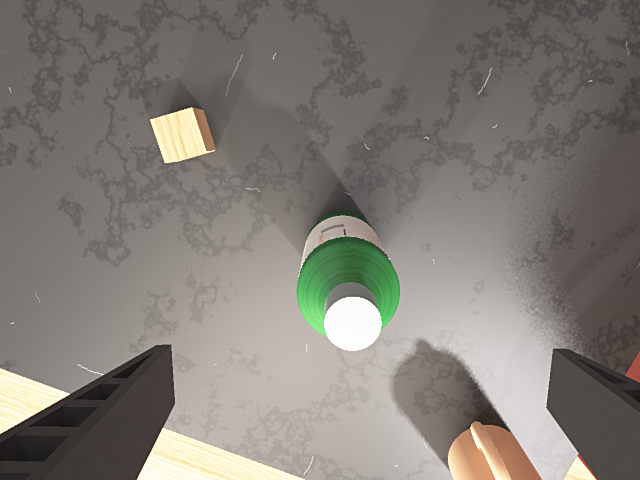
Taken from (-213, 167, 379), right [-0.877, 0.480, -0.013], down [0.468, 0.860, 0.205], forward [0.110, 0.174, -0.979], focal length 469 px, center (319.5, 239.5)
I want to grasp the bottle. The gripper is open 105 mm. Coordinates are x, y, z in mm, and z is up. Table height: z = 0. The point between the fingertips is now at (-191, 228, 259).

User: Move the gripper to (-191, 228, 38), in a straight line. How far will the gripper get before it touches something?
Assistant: About 199 mm

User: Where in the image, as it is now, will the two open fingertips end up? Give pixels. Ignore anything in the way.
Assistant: (268, 229) and (410, 230)
